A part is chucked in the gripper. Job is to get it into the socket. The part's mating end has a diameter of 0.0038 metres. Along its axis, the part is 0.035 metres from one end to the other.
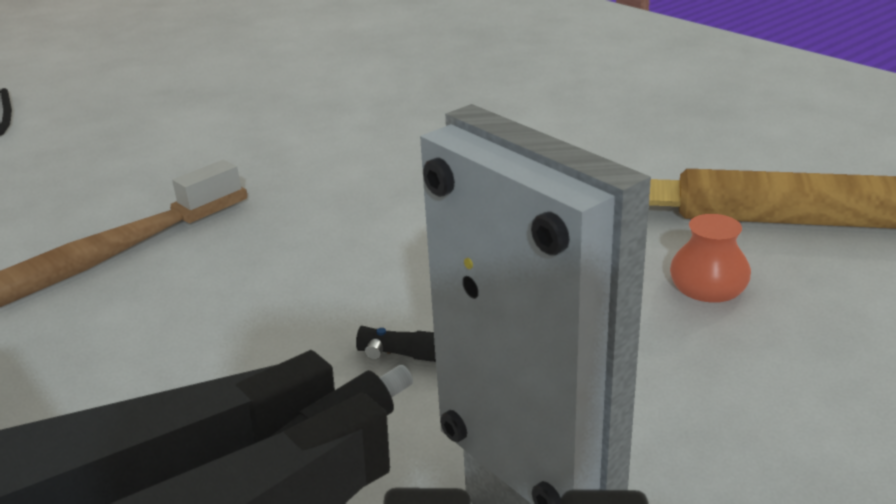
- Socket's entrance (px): [470, 287]
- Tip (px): [406, 374]
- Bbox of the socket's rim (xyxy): [462, 276, 478, 298]
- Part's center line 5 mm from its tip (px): [381, 389]
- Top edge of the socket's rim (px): [464, 276]
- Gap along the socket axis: 18.1 mm
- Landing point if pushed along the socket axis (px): [488, 329]
